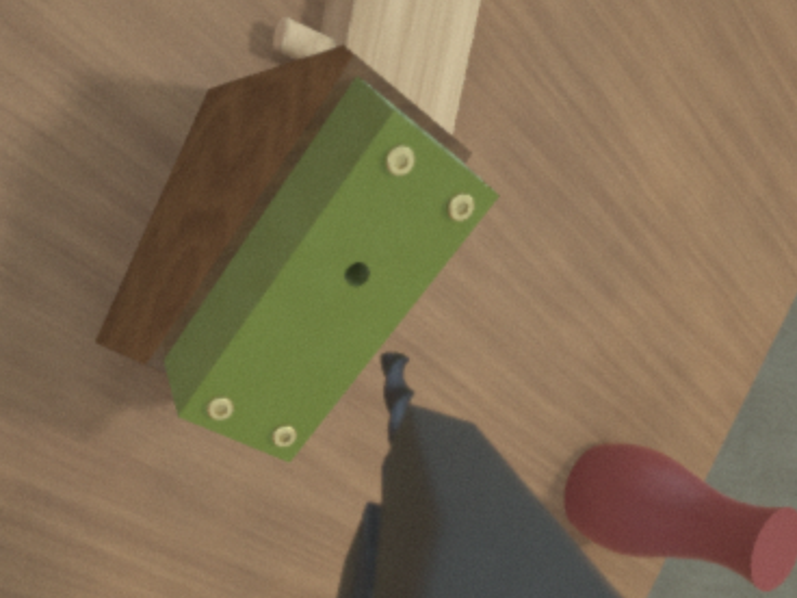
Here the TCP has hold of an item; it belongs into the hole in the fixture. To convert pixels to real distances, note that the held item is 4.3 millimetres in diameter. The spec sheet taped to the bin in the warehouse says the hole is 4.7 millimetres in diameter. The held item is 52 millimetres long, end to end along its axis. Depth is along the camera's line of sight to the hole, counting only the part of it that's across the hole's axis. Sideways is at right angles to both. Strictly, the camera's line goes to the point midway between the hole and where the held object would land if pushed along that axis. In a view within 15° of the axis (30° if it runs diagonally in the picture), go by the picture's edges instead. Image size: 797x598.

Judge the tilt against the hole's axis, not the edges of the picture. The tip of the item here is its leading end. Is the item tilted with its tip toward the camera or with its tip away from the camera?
It's tilted 15° with its tip away from the camera.
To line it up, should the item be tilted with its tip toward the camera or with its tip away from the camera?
Tilt it 15° with its tip toward the camera.
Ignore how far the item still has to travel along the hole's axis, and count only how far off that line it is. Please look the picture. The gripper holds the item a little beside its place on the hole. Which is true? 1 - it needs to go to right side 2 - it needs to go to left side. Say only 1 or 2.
1
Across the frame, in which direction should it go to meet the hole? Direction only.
right
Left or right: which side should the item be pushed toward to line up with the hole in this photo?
right
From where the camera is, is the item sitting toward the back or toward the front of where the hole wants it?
front
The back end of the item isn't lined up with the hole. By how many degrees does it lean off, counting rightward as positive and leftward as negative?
-10°
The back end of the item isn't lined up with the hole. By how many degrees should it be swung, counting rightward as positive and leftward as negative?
+10°
